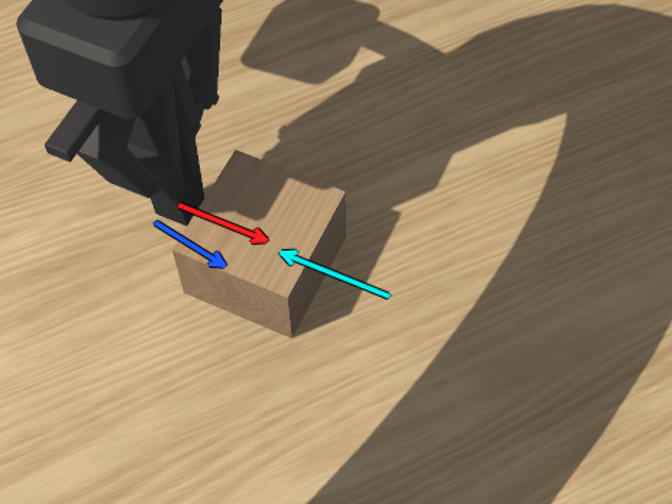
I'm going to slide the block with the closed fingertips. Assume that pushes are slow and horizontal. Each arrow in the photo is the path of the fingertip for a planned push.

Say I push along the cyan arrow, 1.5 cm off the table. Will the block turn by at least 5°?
No.

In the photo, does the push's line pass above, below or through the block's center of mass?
Through it

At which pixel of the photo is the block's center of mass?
(263, 243)

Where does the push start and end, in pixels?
From (387, 295) to (282, 253)
